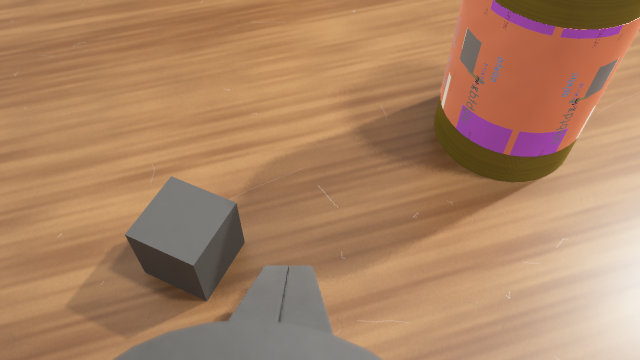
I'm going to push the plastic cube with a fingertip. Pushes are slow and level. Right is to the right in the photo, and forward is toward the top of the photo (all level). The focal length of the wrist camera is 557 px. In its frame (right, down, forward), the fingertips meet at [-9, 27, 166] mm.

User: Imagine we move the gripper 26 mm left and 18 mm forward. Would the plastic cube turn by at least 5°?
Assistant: Yes.
